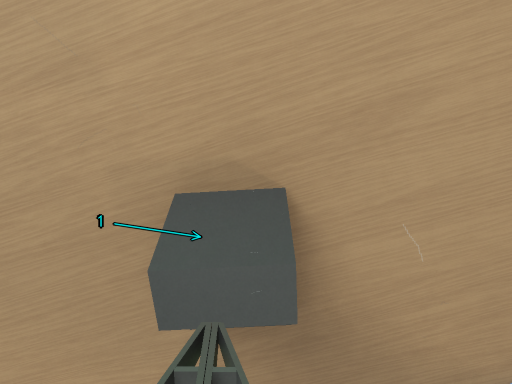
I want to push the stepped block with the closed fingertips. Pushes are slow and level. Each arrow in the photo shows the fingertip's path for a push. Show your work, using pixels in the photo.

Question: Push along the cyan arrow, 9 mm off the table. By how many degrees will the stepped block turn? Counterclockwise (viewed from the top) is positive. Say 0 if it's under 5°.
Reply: Center of mass: (231, 260)
Path: (114, 223) to (200, 236)
Looking along the push, its line passes 1 mm right of the center of mass.
That leaves almost no lever to turn it.
Answer: 0
